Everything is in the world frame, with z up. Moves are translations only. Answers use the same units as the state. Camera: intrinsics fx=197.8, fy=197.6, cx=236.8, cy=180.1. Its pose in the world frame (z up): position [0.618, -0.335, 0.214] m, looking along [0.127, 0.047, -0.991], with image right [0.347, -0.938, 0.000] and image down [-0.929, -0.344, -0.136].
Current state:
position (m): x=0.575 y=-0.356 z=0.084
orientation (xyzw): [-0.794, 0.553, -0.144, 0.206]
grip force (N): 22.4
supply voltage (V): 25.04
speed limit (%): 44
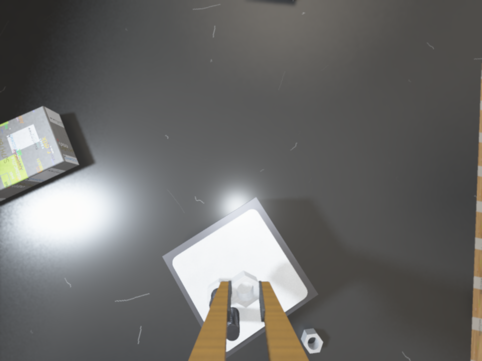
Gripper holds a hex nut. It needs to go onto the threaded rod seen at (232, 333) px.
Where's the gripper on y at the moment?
-0.356 m
